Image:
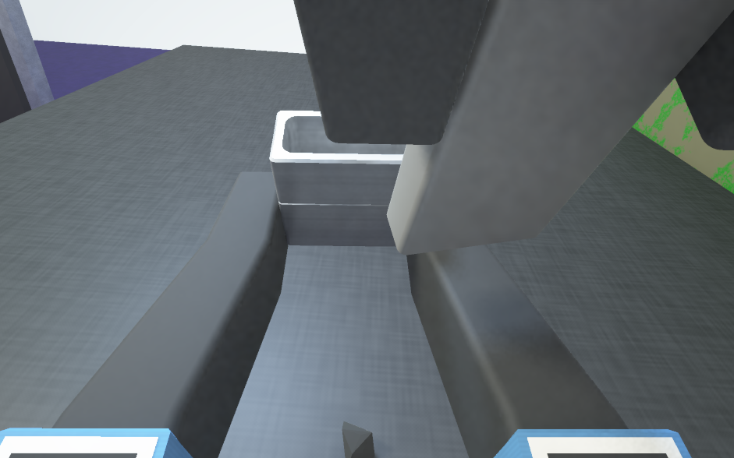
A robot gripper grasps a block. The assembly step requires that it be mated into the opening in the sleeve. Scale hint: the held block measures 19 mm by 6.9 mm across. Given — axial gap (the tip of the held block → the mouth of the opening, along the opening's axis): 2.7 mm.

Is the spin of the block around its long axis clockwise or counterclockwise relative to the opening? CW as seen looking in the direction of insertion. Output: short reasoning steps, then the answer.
Across its leading end, its midline runs from (395, 234) to (523, 218)
Matched to the opening, that would run from (392, 221) to (528, 229)
So it's rolled about 12° counterclockwise
Final answer: counterclockwise
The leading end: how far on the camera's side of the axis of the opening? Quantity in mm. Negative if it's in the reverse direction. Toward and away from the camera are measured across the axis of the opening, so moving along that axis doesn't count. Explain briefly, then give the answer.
Leading end at (461, 225), opening at (348, 134)
Gap along the axis ≈ 2.7 mm
Pushed straight in, it lands at (456, 237)
Its miss has a component of 84.8 px towards the camera
Scale that way ≈ 5.04 px/mm
Offset = 84.8 / 5.04 = 16.8 mm
Final answer: 16.8
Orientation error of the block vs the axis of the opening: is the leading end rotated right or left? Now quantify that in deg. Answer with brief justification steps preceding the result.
Leading end at (461, 225)
20 mm back along its center line: (534, 96)
If it were straight, that would be at (516, 92)
The difference has a component of 18.9 px right
At about 11.7 px/mm, that's 18.9 / 11.7 = 1.6 mm
Its rear end leans asin(1.6 / 20) = 5° that way, so its leading end points left
Final answer: left, 5 deg
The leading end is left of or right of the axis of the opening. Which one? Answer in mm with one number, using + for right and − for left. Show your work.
Leading end at (461, 225), opening at (348, 134)
Gap along the axis ≈ 2.7 mm
Pushed straight in, it lands at (456, 237)
Its miss has a component of 122.5 px right
Scale that way ≈ 6.82 px/mm
Offset = 122.5 / 6.82 = 18.0 mm
Final answer: 18.0
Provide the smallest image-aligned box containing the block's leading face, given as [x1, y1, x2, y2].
[389, 201, 533, 254]
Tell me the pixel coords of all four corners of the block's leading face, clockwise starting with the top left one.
(389, 215), (514, 201), (533, 236), (401, 254)
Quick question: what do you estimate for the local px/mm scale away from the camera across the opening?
4.3
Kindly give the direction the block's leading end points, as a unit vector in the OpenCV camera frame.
[-0.10, 0.56, 0.82]
